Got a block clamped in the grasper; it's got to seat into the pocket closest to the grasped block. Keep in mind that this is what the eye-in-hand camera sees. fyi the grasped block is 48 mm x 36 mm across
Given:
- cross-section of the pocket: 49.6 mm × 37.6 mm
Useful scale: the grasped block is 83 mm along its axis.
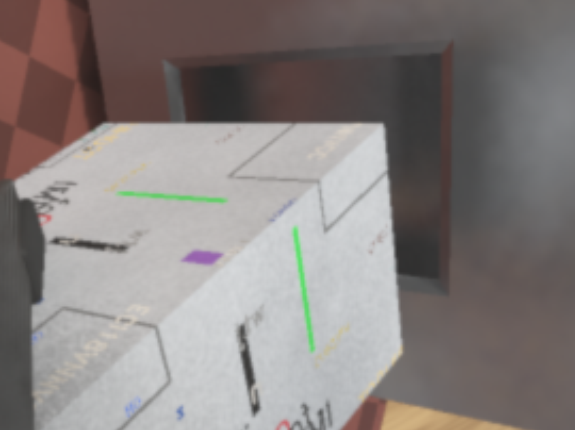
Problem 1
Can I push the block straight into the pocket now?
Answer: No. Swing the block's tail end 6 degrees up in the image and 4 degrees toward the camera, pivoting on its tip. Move the block 4.0 mm up in the image and 3.1 mm away from the camera. Then slide it straight in.
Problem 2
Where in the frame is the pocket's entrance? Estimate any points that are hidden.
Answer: (297, 170)
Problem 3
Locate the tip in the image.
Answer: (248, 229)
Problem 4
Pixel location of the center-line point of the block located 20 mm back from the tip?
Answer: (176, 293)
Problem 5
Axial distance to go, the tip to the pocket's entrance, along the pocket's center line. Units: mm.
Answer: 24.4 mm
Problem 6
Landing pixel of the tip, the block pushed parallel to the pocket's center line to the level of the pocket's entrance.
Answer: (322, 182)
